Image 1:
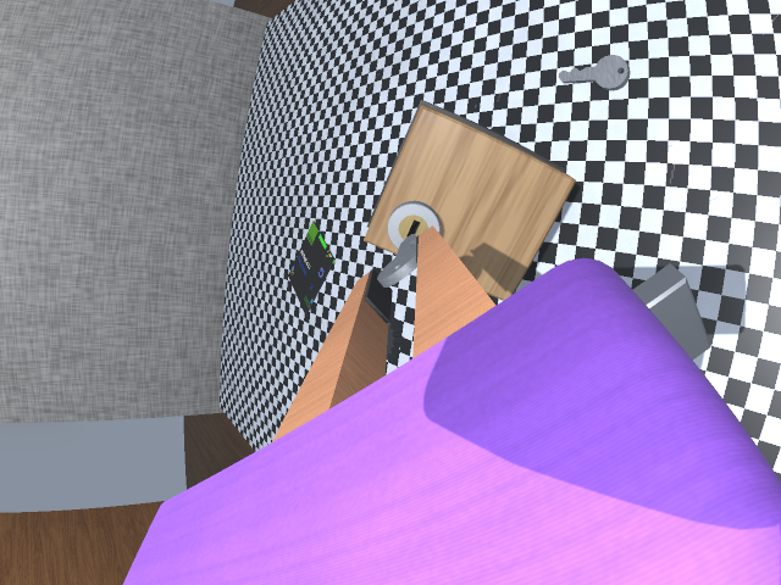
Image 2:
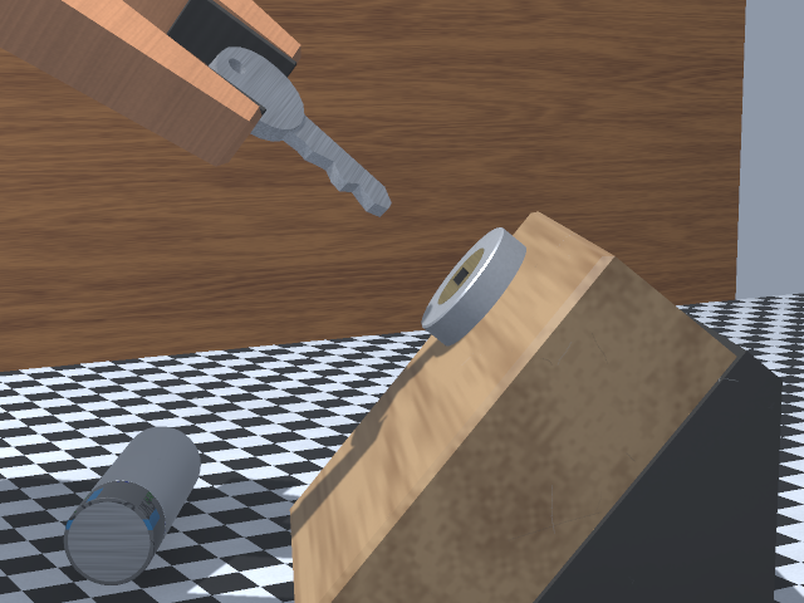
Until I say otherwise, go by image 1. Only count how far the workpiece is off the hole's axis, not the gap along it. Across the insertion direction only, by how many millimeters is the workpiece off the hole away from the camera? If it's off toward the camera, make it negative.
-2.3 mm
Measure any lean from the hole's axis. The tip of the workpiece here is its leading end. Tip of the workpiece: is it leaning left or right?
Right.
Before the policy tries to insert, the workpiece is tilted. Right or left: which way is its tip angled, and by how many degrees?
Right, 3.0 degrees
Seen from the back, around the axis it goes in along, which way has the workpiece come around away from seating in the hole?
Clockwise
